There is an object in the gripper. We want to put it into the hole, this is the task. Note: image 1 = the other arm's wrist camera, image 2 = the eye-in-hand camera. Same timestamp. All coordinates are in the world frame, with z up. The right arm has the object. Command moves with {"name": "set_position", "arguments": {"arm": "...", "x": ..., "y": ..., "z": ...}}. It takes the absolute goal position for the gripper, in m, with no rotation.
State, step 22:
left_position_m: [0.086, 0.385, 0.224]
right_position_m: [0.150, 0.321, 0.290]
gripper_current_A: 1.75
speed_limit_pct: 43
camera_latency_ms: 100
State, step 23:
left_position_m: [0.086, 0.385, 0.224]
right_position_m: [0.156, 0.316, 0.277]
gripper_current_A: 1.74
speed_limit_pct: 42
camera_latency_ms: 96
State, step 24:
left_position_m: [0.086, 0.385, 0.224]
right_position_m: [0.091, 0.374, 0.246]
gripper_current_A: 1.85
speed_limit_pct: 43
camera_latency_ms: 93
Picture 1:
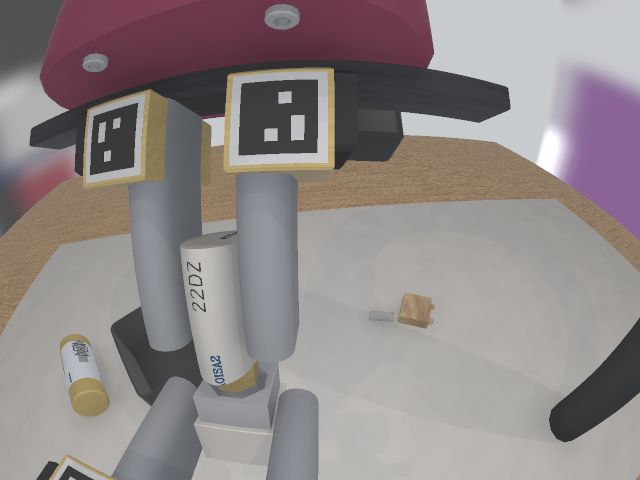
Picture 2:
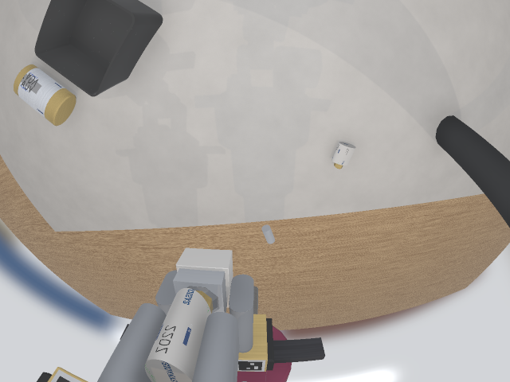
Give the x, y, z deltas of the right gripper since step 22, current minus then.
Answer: [-0.059, 0.053, -0.044]
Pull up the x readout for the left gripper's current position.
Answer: 0.086 m
